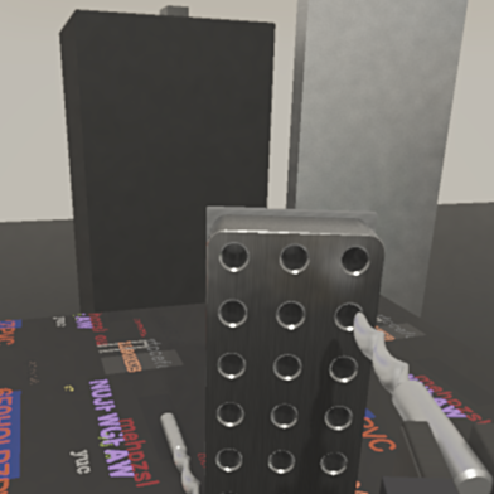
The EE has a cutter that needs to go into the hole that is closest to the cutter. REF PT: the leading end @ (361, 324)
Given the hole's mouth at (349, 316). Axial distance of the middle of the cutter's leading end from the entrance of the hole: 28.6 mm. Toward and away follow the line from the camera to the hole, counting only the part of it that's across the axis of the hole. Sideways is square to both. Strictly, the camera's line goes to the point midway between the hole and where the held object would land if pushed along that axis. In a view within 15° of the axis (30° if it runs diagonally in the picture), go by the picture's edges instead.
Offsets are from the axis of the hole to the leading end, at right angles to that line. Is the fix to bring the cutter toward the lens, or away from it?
Away from the lens, 6.9 mm.
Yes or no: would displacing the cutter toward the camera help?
No
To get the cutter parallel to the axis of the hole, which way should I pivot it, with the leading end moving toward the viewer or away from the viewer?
Away
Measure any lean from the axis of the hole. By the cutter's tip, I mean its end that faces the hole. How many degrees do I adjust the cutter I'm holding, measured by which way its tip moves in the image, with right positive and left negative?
4°
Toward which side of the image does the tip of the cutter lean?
Left
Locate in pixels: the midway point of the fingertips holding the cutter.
(444, 448)
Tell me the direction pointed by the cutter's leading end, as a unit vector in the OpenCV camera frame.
[-0.06, -0.37, 0.93]
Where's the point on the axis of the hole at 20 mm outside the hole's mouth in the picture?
(356, 333)
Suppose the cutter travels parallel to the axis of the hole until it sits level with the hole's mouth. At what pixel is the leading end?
(350, 301)
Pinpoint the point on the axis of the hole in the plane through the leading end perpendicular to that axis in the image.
(359, 341)
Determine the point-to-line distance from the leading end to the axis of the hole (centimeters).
0.76
